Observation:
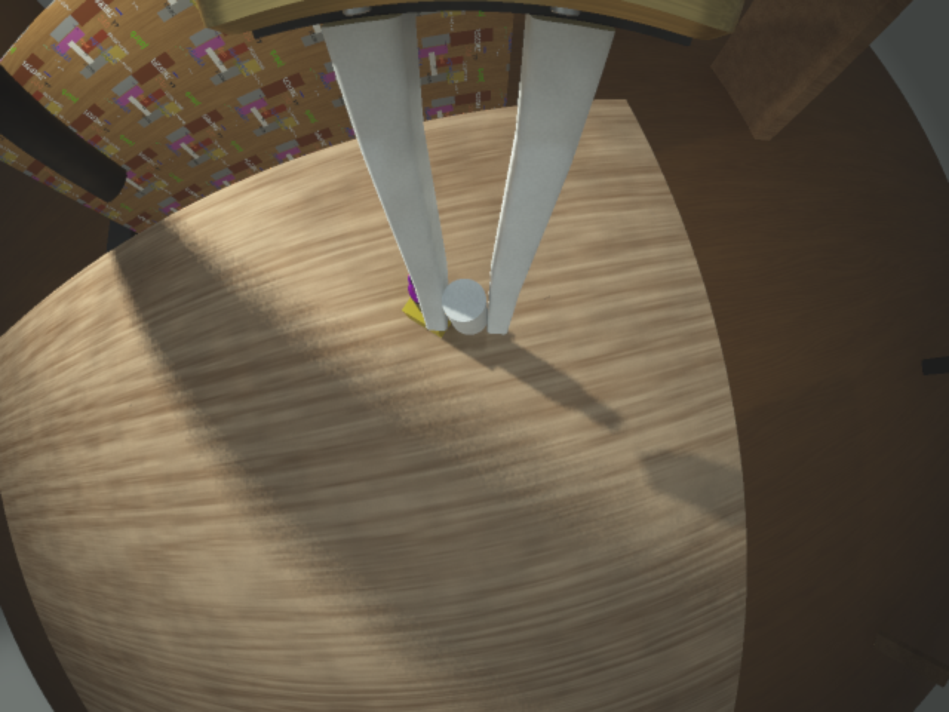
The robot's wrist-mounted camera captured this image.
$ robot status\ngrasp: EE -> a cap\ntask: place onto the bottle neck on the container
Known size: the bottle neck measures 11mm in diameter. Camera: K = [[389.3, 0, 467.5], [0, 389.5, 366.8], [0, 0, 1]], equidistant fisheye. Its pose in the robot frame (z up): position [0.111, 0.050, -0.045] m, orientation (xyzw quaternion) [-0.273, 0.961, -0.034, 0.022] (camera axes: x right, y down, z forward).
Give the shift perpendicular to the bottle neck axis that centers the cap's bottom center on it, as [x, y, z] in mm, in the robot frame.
[30.5, -4.2, 0.0]
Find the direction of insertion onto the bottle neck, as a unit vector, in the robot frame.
[0.00, 0.00, -1.00]
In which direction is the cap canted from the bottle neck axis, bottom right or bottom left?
Right
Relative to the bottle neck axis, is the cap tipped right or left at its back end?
Left
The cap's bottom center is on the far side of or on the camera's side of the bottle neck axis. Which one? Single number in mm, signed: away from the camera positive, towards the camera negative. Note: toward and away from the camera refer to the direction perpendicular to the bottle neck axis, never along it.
-26.0
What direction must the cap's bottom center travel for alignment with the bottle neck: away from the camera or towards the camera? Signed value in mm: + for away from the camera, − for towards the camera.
+26.0
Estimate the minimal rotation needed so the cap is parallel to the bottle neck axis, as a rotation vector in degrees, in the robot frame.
[2, -3, 0]
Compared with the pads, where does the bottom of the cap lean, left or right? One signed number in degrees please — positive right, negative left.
+3
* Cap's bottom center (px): [469, 316]
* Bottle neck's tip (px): [419, 278]
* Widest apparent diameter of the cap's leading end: 37 px
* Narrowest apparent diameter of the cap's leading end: 36 px
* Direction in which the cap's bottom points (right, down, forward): [0.08, 0.08, 0.99]
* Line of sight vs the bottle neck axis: 20°
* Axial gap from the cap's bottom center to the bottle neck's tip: 3.6 mm
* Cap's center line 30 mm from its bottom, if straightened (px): [468, 300]
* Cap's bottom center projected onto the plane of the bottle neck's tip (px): [469, 318]
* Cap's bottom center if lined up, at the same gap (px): [418, 275]
